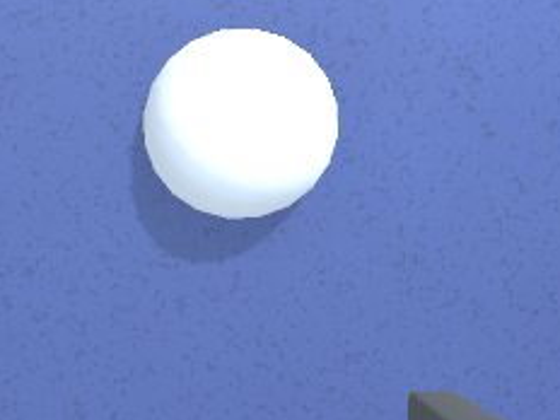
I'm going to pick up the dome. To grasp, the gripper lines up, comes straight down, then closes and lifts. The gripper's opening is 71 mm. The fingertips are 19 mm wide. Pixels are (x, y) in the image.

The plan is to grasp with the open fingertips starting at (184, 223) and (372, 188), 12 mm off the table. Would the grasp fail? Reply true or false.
true
